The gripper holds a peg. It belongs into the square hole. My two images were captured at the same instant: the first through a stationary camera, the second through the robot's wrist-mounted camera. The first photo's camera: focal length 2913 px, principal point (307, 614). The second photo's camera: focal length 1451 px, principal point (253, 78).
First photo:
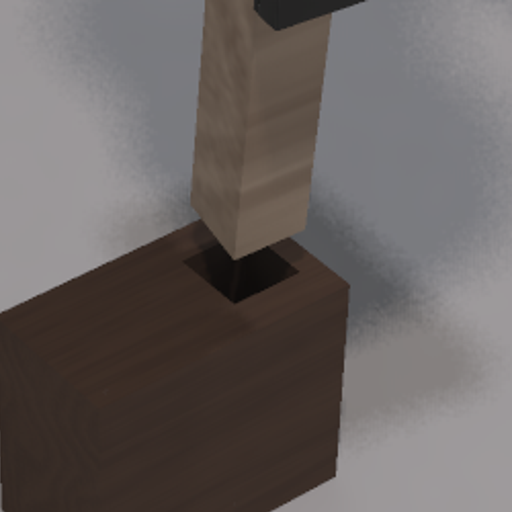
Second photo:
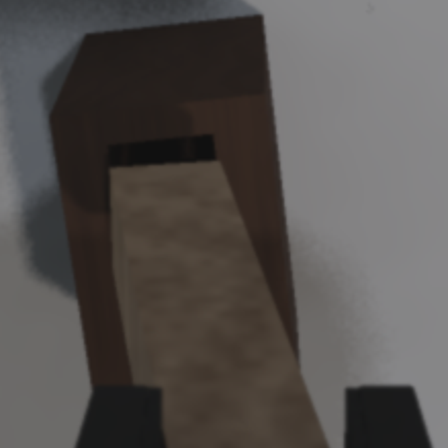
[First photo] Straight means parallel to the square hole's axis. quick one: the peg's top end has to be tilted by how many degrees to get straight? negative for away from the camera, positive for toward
-10.5°
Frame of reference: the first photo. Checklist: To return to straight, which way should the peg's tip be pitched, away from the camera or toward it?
The tip should be pitched 10.5° toward the camera.
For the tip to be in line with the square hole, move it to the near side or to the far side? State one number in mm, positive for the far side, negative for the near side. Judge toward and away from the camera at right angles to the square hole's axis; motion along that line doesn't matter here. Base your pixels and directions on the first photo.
0
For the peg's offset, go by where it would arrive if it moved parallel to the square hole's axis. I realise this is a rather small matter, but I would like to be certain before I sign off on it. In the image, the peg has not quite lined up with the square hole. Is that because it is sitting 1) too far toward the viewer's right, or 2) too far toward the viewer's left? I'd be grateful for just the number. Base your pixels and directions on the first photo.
1
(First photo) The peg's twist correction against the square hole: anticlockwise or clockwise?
The twist correction is anticlockwise.
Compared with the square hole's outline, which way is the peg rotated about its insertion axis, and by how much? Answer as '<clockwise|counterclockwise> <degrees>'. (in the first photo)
clockwise 6.4
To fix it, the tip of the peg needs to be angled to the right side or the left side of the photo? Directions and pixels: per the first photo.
It needs to be angled to the right side.
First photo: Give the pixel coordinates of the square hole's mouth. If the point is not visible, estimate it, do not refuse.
(241, 266)
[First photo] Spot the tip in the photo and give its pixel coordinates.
(247, 220)
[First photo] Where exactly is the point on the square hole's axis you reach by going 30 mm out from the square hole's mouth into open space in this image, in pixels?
(246, 137)
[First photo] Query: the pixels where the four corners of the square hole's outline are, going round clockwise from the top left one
(181, 261), (247, 229), (300, 272), (234, 304)
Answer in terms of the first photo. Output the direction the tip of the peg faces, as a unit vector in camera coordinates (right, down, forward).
[-0.08, 0.55, 0.83]
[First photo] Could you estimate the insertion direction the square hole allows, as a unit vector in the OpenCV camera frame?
[-0.05, 0.70, 0.71]
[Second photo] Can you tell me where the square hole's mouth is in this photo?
(167, 189)
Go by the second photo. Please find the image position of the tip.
(165, 211)
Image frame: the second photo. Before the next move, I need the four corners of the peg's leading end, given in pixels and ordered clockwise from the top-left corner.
(116, 171), (211, 165), (211, 251), (119, 257)
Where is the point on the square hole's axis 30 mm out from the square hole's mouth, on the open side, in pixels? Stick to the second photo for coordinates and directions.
(153, 271)
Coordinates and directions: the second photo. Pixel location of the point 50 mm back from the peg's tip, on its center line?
(217, 404)
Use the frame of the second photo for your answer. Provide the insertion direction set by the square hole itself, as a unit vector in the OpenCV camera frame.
[0.00, -0.28, 0.96]
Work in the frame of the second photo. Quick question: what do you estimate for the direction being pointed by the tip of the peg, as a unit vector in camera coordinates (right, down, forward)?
[-0.17, -0.34, 0.92]
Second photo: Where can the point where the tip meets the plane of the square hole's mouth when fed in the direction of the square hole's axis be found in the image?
(169, 185)
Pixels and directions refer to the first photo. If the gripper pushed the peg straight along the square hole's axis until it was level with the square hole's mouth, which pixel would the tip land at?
(245, 266)
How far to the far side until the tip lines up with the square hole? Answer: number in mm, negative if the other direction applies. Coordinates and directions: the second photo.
1
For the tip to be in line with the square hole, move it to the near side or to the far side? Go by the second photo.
far side
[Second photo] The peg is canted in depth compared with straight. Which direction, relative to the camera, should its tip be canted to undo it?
Away from the camera
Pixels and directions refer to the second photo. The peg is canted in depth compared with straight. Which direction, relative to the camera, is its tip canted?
Toward the camera
